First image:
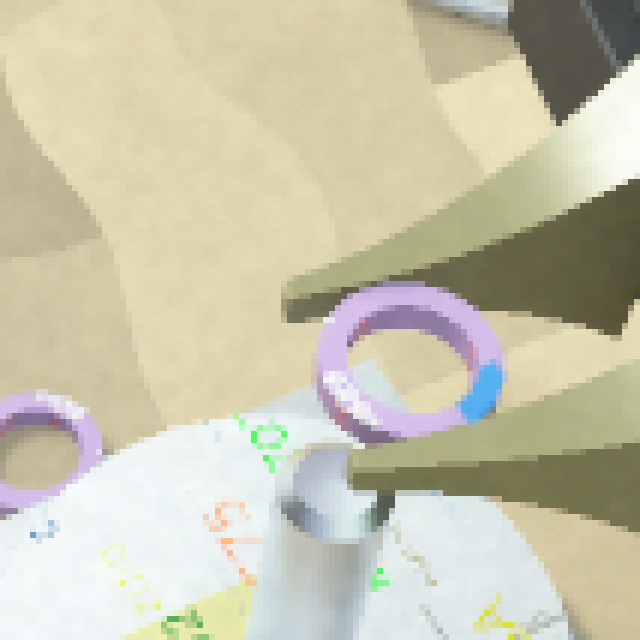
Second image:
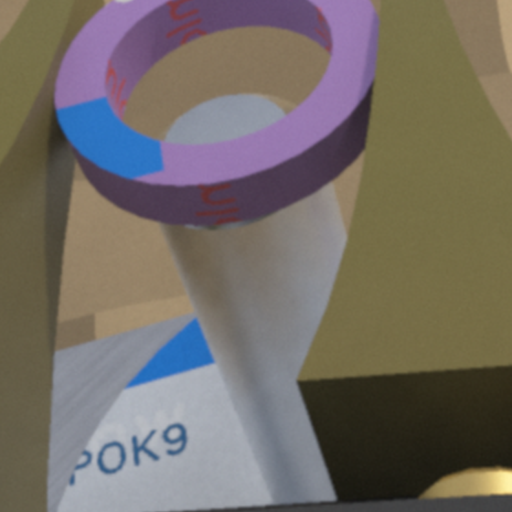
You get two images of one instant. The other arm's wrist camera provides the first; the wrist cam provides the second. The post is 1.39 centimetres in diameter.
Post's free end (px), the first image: (337, 481)
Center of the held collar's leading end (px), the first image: (406, 380)
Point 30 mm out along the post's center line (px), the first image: (373, 321)
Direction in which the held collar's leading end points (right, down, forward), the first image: [-0.11, 0.53, 0.84]
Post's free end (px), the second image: (226, 141)
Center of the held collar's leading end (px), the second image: (232, 102)
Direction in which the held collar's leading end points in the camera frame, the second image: [0.11, 0.72, 0.68]
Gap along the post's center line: 12 mm
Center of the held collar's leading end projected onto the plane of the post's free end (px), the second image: (269, 217)
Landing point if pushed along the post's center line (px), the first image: (390, 439)
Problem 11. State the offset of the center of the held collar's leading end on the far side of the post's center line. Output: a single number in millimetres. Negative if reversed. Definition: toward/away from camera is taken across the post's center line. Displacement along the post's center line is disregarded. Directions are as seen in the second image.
-9
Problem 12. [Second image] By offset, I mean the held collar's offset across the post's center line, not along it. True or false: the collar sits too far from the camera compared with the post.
False
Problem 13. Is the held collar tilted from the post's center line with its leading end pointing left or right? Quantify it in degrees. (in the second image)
0 degrees
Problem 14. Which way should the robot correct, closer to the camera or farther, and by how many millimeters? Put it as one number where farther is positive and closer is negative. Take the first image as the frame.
-7 mm
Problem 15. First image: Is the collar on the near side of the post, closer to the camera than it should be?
No
